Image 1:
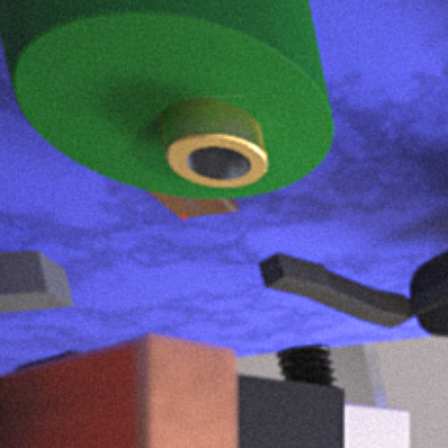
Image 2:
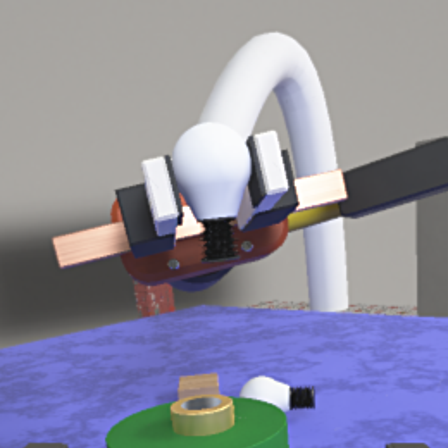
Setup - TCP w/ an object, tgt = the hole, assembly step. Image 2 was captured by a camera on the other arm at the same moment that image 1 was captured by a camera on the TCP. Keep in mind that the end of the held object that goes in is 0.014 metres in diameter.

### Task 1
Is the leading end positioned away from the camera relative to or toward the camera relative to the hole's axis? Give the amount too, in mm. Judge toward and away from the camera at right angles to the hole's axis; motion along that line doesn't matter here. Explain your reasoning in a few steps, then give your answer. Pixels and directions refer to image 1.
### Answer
Image 1: leading end at [303, 350], hole at [219, 164]
Image 2: leading end at [220, 260], hole at [201, 403]
Let g be the gap along the axis, d the offset away from image 1's camera, and s the offset to the right in image 1
s ≈ 10.3 mm
In image 1 it looks 40.2 mm out along the axis: 0.87 g + 0.49 d - 0.02 s = 40.2
In image 2 it looks 12.3 mm across the axis (right is positive): -0.75 d + 0.66 s = 12.3
Solving: g = 50.6 mm, d = -7.3 mm
So: Toward, 7.3 mm
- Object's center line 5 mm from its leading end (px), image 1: [307, 369]
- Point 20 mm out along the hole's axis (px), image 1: [236, 243]
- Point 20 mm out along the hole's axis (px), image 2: [194, 350]
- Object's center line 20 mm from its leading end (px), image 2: [214, 199]
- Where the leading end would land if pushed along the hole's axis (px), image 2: [235, 401]
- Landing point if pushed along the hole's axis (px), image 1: [260, 147]
